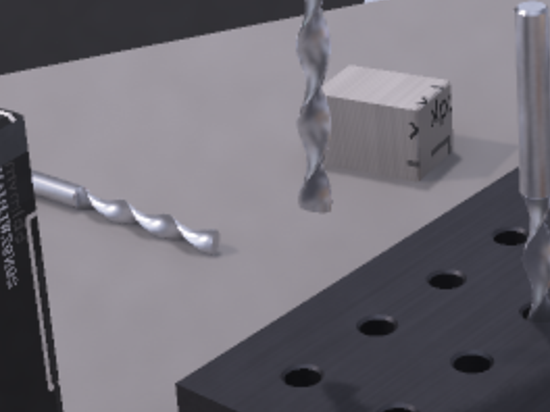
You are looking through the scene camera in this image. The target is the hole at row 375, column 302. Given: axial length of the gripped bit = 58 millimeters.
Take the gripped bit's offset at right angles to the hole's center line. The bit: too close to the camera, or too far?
Too far
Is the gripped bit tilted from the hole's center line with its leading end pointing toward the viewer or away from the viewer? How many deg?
Away, 5°
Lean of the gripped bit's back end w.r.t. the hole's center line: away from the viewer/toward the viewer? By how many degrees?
Toward, 5°
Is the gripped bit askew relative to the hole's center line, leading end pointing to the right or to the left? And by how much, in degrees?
Left, 3°
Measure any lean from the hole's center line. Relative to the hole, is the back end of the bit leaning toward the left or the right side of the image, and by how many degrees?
Toward the right side, 3 degrees
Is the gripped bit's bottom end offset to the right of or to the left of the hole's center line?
Right
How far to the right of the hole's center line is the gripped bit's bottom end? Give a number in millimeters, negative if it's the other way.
+3
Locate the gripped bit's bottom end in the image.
(314, 208)
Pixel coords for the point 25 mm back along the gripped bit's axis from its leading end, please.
(313, 31)
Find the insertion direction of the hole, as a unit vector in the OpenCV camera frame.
[0.10, 0.93, 0.35]
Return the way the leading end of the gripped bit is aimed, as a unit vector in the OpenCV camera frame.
[0.05, 0.91, 0.42]
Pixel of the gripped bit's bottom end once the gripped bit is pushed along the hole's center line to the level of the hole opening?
(325, 355)
